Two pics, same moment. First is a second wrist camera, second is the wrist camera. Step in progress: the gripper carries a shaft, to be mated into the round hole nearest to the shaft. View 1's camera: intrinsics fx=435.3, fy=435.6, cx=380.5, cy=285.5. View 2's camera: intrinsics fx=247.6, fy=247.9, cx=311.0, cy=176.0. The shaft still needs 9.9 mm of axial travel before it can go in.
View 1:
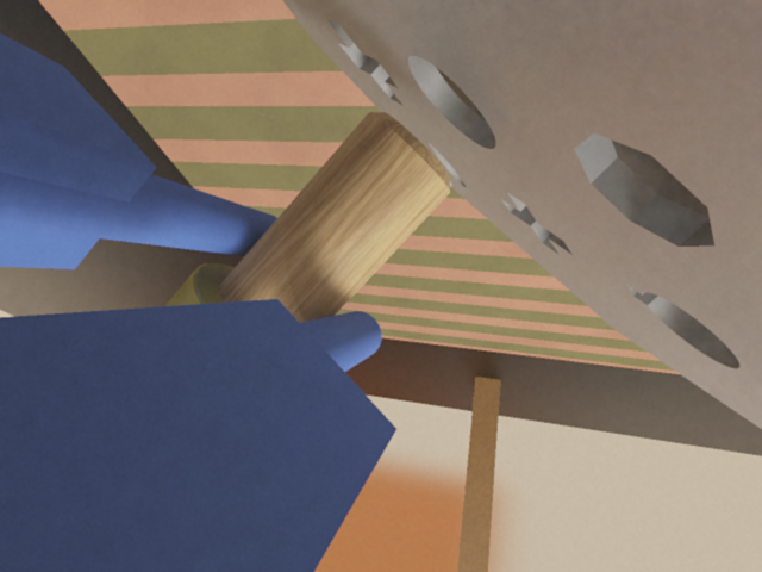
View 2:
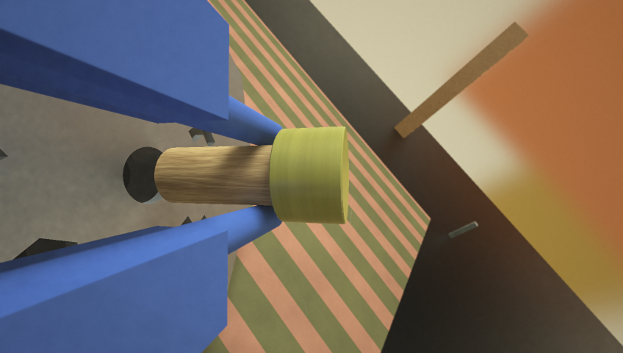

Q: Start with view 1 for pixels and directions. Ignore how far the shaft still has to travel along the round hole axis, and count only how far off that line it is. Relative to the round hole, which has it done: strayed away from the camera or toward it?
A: away
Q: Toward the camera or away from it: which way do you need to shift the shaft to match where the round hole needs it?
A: Toward
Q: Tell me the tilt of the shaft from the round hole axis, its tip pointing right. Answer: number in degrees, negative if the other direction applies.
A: -1
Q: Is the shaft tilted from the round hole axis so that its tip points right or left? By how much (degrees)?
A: Left, 1°
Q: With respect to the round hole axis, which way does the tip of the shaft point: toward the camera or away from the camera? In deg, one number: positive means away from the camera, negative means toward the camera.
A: -1
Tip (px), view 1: [416, 146]
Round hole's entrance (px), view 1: [451, 104]
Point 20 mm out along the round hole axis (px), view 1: [380, 181]
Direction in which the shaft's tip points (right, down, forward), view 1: [0.68, -0.71, -0.18]
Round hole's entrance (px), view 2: [150, 175]
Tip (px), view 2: [172, 175]
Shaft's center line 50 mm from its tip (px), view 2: [289, 175]
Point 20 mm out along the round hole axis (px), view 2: [191, 175]
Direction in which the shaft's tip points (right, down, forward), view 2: [-0.98, 0.00, 0.20]
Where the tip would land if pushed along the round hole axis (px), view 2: [152, 175]
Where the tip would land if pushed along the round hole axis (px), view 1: [452, 107]
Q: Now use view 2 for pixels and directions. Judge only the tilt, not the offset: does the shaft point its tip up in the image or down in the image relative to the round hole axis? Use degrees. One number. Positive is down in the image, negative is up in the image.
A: 0
